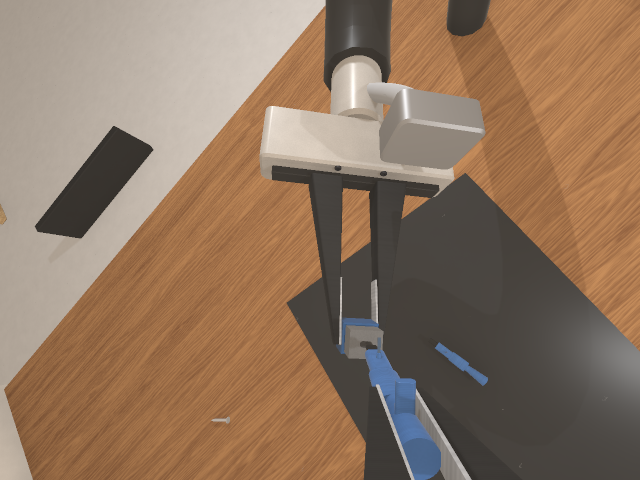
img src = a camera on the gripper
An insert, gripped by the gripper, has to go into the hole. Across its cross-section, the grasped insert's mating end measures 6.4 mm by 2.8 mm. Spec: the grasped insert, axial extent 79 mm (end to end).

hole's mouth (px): (366, 344)
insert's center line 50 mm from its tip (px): (393, 398)
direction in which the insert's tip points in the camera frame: [0.02, -0.01, 1.00]
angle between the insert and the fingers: 0 degrees
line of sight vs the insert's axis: 23 degrees
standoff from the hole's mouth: 3.2 mm
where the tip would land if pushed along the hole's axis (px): (369, 345)
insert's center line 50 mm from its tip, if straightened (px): (412, 385)
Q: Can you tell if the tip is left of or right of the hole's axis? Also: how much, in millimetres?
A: right, 2.0 mm
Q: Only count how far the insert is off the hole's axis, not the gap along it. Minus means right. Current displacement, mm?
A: -2.0 mm
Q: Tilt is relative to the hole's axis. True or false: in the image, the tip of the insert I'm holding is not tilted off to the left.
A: True
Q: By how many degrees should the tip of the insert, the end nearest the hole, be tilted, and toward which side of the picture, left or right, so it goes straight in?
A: 8° to the left
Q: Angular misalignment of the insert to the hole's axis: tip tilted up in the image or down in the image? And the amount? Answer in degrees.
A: up, 5 degrees
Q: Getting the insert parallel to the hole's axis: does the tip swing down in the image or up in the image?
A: down
